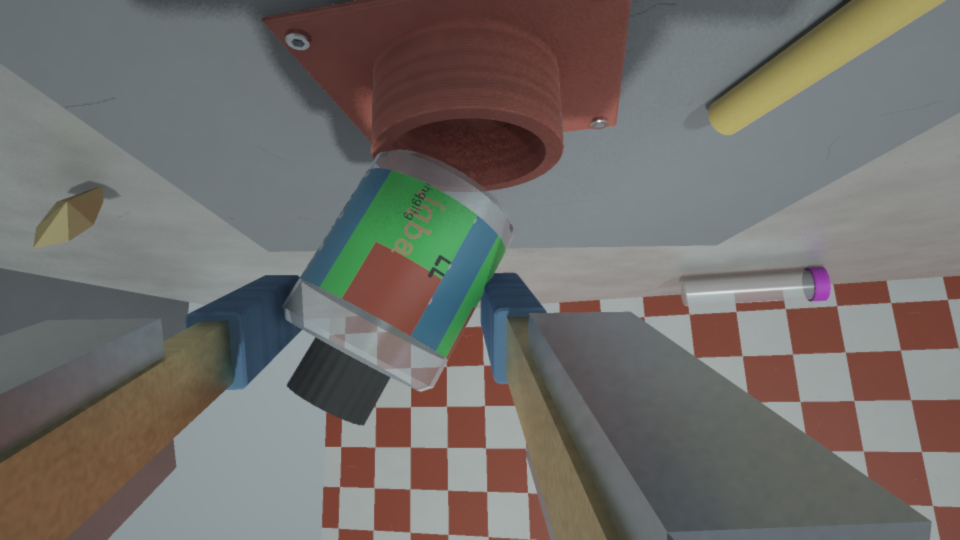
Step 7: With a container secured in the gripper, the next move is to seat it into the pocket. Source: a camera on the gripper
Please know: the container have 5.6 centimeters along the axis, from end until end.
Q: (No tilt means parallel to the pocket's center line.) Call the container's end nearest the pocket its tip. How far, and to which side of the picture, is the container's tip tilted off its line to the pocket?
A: 29° to the right
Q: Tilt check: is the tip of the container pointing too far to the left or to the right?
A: right
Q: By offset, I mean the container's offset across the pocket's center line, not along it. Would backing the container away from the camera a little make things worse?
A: No
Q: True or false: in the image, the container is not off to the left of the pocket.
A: False
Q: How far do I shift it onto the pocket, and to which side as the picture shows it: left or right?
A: 5.1 mm to the right
